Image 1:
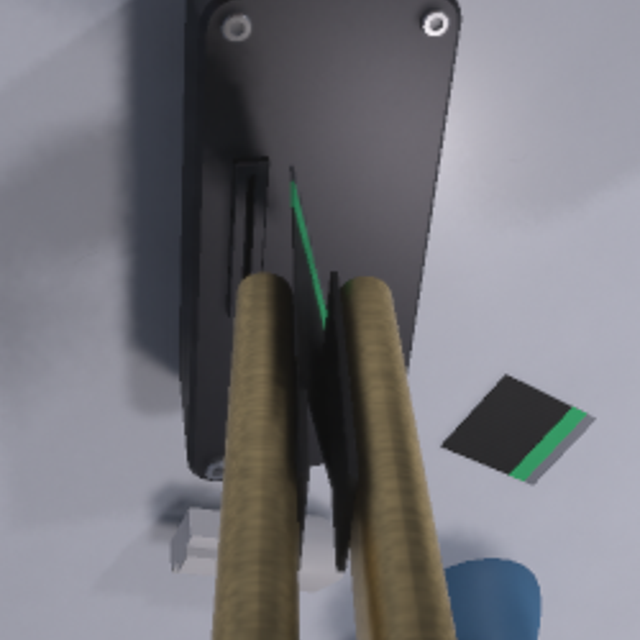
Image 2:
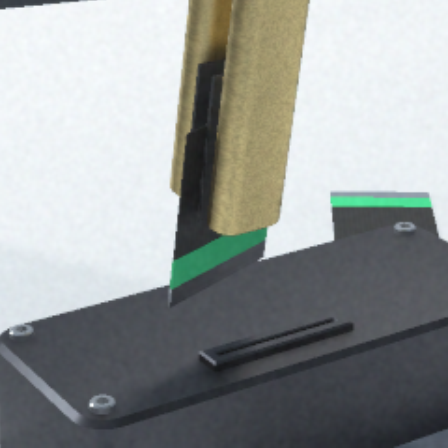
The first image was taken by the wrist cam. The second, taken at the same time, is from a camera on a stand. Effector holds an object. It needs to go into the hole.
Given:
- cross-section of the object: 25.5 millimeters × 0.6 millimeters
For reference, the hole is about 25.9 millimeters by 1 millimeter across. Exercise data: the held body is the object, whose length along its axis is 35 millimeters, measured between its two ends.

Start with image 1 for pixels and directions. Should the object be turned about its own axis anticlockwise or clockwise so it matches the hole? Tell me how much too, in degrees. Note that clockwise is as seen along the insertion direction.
16° clockwise
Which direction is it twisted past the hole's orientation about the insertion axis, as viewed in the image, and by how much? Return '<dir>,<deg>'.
counterclockwise,16
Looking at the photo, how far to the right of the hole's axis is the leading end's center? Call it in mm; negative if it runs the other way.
9.4
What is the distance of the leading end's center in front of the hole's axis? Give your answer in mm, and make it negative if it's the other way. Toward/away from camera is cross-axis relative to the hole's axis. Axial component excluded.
6.0
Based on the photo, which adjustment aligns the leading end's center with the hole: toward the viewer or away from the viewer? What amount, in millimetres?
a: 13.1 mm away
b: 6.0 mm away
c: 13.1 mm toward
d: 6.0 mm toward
b
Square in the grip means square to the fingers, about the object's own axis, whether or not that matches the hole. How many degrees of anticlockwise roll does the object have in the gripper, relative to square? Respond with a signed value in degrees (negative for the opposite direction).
16
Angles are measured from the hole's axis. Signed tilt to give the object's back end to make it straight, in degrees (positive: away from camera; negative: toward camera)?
+3°
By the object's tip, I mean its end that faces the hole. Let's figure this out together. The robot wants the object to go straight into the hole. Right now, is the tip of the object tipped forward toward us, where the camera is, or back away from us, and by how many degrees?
Back away from us, 3 degrees.
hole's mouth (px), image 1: (248, 243)
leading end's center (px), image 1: (308, 236)
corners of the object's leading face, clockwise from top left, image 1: (290, 168), (294, 168), (326, 298), (322, 299)
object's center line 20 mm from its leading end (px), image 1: (314, 336)
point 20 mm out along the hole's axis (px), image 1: (270, 333)
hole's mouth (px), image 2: (277, 336)
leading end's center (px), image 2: (216, 281)
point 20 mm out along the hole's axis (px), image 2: (278, 235)
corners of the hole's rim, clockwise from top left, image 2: (216, 352), (332, 318), (335, 320), (219, 354)
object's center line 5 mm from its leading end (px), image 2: (219, 258)
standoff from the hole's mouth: 10.1 mm
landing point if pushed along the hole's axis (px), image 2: (217, 331)
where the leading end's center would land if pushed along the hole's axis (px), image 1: (294, 197)
